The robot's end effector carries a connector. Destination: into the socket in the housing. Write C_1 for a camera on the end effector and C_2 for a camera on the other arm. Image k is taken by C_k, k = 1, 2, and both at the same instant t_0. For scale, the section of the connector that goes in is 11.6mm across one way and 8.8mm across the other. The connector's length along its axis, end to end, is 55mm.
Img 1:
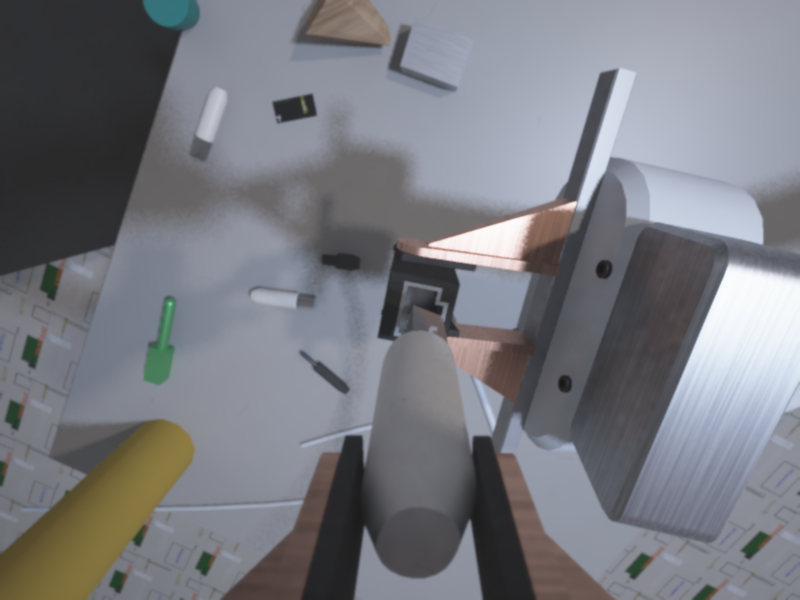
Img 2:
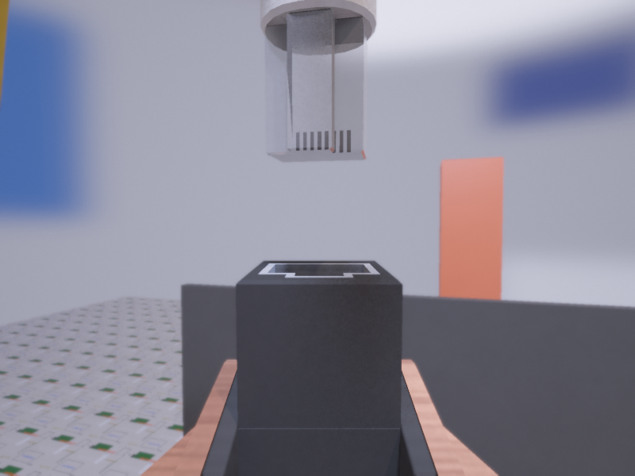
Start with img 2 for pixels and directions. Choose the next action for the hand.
Turn the connector 11 deg counterclockwise, as seen from its tail end. Then push it straight in.
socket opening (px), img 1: [417, 312]
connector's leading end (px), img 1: [417, 334]
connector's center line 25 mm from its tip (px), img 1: [417, 392]
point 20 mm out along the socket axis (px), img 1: [417, 345]
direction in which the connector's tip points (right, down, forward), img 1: [0.03, -0.30, 0.95]
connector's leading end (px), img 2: [318, 157]
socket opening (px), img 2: [319, 268]
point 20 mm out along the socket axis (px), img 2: [319, 109]
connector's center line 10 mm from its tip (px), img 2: [318, 76]
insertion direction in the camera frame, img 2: [0.00, 1.00, 0.07]
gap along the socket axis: 14.1 mm
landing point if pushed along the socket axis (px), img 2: [318, 268]
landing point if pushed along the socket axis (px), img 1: [417, 312]
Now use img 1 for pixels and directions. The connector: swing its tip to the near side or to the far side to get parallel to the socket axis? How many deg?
0 deg
